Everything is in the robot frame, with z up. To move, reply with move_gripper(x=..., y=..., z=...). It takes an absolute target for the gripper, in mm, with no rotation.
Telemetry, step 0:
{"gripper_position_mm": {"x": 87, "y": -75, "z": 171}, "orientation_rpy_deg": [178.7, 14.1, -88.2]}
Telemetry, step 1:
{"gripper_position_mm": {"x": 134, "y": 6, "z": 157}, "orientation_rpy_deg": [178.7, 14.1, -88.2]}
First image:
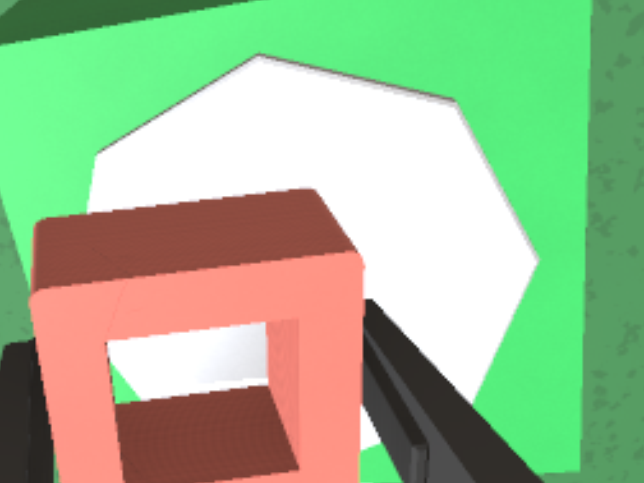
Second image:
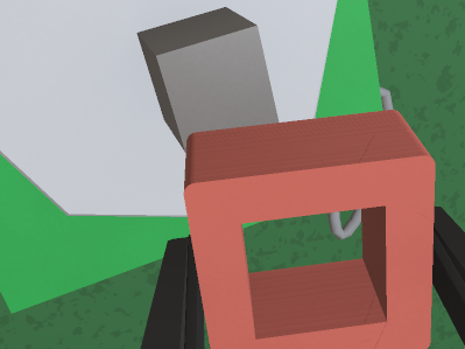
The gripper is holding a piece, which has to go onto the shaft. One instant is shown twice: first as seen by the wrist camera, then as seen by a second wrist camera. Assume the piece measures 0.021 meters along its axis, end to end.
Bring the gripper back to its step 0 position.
move_gripper(x=87, y=-75, z=171)
